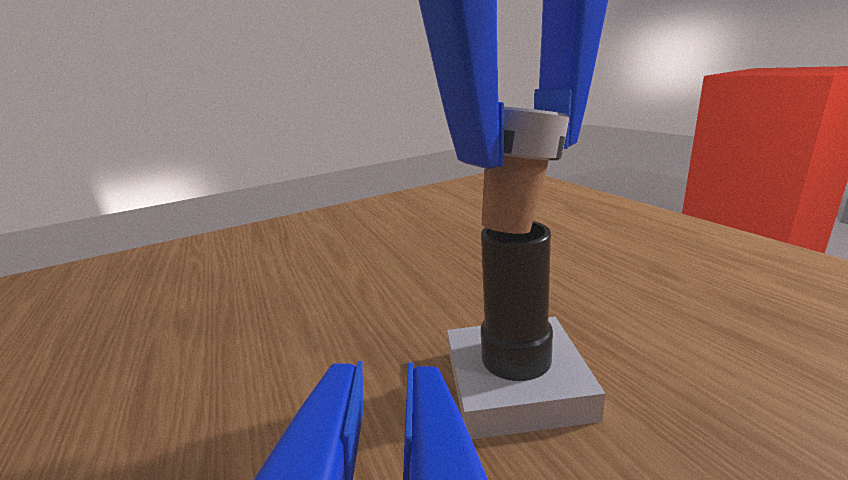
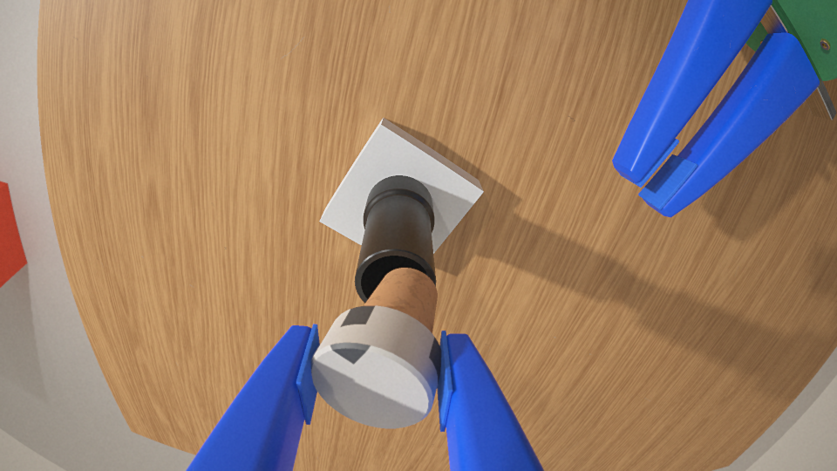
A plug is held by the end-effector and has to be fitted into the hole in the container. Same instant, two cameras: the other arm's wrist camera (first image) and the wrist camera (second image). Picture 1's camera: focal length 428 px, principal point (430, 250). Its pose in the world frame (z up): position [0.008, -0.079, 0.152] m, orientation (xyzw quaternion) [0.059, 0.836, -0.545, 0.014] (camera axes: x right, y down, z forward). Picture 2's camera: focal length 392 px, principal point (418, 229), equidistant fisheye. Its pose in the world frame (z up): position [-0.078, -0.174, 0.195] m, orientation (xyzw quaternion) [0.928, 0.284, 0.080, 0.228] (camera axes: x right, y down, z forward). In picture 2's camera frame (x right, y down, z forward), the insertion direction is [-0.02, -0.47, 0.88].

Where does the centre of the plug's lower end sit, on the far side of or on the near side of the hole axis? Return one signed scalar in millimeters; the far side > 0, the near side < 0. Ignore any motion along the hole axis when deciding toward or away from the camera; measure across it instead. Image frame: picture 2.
0.8
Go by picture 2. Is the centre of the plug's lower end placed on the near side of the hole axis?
no
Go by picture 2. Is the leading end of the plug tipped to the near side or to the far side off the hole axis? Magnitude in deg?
0.7° to the far side
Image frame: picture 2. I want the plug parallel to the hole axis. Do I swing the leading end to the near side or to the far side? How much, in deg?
0.7° to the near side
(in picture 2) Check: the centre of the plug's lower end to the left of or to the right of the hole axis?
right
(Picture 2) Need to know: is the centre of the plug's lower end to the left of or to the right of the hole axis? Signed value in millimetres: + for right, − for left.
4.9
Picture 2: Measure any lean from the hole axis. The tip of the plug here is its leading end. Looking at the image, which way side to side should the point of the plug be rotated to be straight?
Left
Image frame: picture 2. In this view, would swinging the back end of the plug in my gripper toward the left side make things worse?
Yes
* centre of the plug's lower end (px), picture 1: (505, 227)
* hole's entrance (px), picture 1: (515, 231)
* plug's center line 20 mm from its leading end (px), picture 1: (513, 179)
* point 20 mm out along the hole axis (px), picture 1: (514, 185)
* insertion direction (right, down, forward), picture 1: [0.09, 0.91, 0.41]
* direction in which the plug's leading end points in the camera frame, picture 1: [-0.11, 0.95, 0.29]
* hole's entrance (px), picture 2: (395, 284)
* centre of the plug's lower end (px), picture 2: (409, 292)
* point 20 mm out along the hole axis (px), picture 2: (393, 322)
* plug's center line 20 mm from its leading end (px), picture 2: (394, 329)
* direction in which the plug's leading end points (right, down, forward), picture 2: [0.21, -0.44, 0.87]
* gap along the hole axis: 3.2 mm
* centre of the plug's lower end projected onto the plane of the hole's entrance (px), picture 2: (409, 287)
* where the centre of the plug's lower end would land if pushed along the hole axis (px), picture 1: (505, 234)
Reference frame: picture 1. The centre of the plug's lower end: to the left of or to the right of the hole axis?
left
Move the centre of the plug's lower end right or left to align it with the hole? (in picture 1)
right
